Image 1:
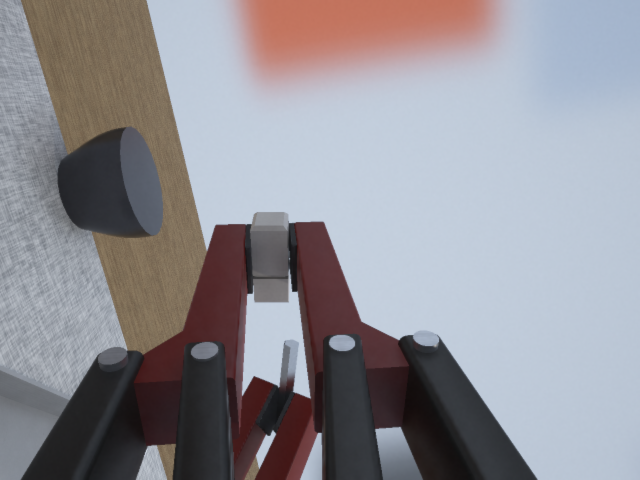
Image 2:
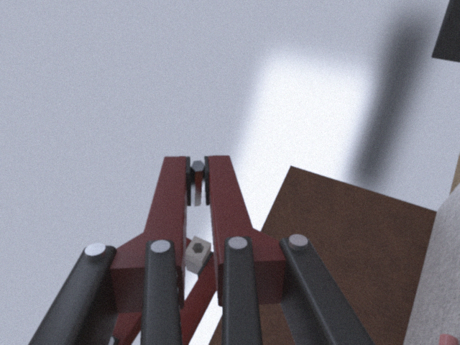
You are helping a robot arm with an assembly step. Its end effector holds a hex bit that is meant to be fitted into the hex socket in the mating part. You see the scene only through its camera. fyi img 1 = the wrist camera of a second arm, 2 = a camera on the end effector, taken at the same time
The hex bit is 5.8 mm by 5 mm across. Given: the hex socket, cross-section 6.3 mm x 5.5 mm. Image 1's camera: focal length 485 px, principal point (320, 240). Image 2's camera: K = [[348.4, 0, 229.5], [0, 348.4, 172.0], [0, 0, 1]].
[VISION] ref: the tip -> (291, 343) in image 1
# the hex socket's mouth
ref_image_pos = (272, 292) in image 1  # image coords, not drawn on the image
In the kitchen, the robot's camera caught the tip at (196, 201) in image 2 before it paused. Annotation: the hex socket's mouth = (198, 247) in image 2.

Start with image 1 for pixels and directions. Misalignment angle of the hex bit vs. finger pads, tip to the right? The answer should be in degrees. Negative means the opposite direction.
2
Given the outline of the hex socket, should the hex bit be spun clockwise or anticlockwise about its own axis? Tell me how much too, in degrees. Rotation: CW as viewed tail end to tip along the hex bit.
clockwise, 7°
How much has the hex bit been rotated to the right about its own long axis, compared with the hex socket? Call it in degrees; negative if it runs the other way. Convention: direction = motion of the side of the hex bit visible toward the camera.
-7
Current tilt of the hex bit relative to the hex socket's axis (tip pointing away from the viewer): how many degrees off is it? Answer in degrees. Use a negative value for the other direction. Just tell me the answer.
7
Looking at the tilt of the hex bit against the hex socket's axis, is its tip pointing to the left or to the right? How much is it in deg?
right, 6°
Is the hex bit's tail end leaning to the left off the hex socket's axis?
yes
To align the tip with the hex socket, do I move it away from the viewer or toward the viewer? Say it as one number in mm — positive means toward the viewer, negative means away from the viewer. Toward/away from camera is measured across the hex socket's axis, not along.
9
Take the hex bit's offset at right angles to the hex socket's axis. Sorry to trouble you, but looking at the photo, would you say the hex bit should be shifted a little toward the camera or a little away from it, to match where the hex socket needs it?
toward
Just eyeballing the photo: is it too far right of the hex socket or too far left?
It's too far right.
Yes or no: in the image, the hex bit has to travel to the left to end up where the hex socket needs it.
Yes
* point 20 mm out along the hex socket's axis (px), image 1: (274, 344)
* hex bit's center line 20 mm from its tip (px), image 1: (286, 391)
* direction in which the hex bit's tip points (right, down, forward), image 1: [0.11, -0.93, -0.34]
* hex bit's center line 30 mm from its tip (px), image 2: (197, 171)
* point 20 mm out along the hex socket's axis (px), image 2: (197, 229)
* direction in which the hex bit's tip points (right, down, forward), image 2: [-0.10, 0.46, 0.88]
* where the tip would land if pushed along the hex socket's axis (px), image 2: (197, 229)
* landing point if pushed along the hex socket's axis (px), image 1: (290, 275)
